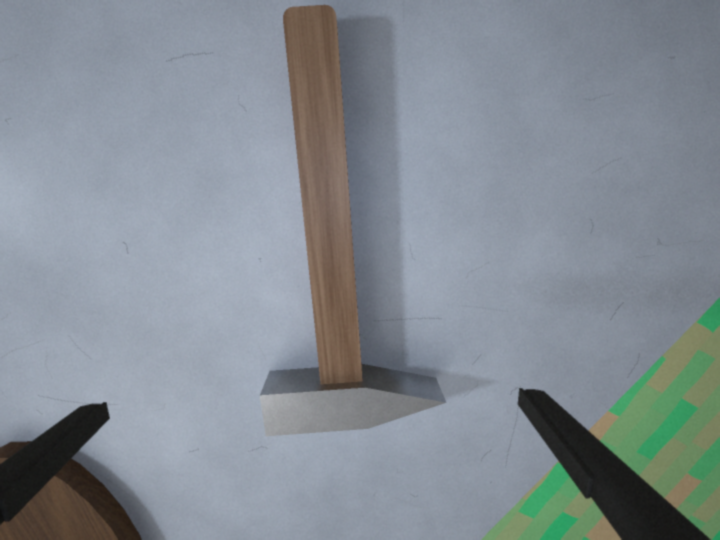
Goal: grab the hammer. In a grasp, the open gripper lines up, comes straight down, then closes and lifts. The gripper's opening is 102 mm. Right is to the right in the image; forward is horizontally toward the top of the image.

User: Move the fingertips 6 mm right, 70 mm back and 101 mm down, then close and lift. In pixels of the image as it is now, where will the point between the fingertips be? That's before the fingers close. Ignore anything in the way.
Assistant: (346, 405)

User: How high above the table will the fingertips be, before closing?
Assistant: 6 mm

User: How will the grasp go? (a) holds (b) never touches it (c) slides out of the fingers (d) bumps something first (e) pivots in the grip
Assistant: c

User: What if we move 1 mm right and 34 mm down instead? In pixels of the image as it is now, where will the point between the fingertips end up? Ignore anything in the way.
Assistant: (326, 343)

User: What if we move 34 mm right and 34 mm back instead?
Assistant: (442, 509)

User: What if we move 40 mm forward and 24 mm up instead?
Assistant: (295, 272)

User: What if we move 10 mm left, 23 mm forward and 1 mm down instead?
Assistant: (271, 316)

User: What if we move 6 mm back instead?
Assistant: (316, 424)

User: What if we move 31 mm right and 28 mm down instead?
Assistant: (419, 350)

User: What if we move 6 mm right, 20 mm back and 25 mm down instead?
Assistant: (342, 410)

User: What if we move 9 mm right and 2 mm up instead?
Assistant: (353, 407)
